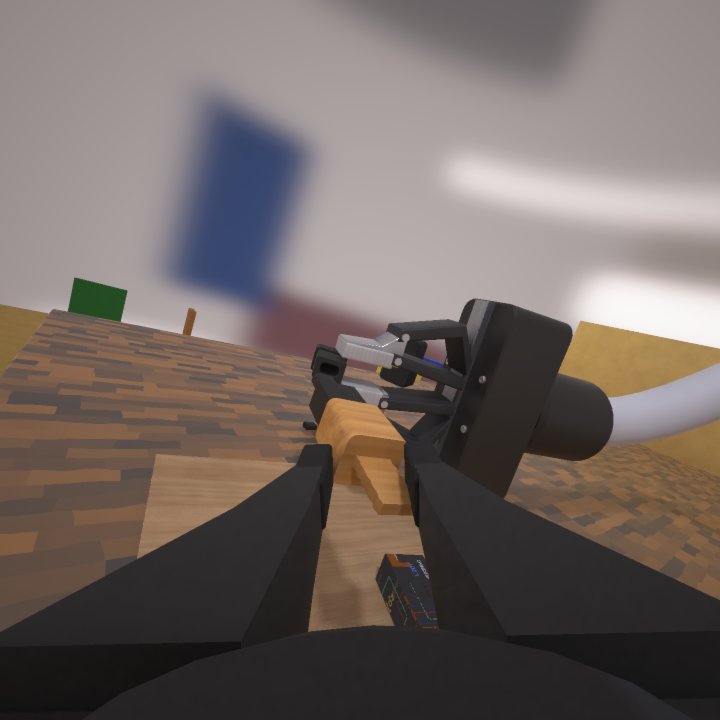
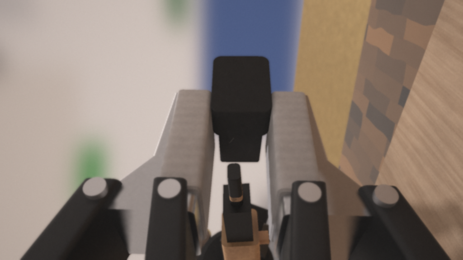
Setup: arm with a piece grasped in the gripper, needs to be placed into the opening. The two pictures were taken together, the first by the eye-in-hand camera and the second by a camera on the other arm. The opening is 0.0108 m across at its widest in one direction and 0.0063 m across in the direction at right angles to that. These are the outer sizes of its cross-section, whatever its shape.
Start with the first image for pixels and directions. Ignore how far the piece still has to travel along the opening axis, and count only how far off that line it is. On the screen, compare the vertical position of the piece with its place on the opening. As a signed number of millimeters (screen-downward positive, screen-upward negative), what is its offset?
-3 mm
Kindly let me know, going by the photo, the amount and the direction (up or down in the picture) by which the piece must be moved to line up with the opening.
Down, 3 mm
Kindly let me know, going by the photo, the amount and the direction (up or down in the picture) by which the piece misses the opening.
Up, 3 mm
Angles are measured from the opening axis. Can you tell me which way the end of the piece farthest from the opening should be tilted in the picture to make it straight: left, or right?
Left
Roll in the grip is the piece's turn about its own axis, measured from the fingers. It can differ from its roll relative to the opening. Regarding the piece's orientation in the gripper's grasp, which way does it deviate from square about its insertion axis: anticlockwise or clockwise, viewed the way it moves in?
Clockwise
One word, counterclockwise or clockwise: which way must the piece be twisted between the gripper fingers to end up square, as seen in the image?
counterclockwise
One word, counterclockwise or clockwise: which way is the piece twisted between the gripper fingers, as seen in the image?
clockwise
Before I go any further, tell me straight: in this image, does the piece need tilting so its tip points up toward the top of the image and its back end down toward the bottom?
No
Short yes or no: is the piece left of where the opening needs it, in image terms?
Yes
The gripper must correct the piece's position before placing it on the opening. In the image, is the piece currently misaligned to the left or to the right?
To the left
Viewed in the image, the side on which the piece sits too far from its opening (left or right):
Left
